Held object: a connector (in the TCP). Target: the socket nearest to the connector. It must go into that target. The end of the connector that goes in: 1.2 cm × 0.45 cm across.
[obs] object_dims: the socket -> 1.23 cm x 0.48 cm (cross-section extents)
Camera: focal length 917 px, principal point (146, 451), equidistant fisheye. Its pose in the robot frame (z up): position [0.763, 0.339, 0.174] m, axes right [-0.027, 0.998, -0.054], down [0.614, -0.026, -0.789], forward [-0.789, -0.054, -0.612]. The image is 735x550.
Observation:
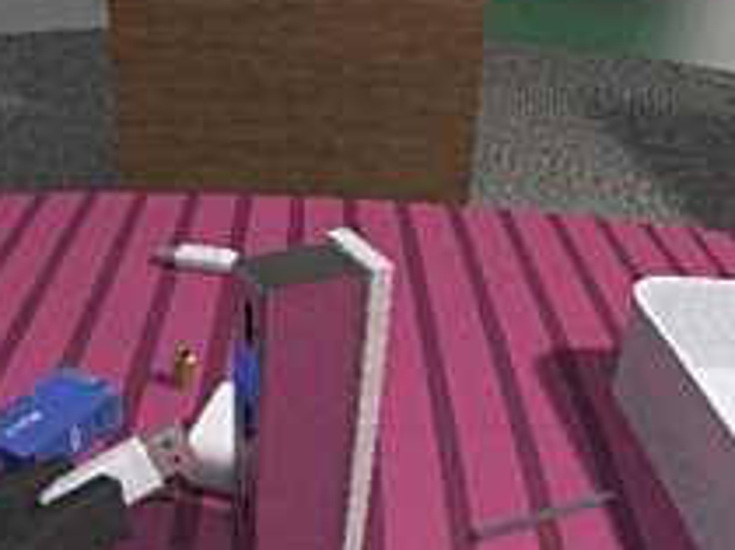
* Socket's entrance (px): (247, 422)
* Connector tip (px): (188, 439)
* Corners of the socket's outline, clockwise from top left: (244, 400), (251, 409), (250, 444), (244, 435)
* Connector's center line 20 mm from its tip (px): (125, 474)
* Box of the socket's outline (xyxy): [244, 400, 251, 444]
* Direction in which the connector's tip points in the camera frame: [0.87, -0.49, 0.00]
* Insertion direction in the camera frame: [0.95, -0.23, 0.22]
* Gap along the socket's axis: 18 mm
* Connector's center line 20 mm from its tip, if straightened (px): (118, 456)
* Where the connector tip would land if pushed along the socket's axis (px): (247, 424)
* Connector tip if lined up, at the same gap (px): (187, 437)

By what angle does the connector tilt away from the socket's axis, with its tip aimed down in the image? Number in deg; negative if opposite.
-15.6

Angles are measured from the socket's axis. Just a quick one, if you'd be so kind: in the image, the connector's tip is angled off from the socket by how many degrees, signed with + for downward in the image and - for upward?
-15.6°

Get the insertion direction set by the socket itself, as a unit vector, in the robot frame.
[-0.34, 0.94, 0.00]

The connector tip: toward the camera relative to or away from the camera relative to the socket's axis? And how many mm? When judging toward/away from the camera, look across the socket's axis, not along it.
Unclear from this view: somewhere between 4 mm toward and 9 mm away. I'd look again from closer, or from another side.

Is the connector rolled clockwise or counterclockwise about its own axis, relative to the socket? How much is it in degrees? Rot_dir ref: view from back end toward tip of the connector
Hard to tell from this view: somewhere between 11.0° clockwise and 27.0° counterclockwise. A closer look or another angle would help.

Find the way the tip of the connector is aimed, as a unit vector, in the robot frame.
[-0.32, 0.88, 0.34]
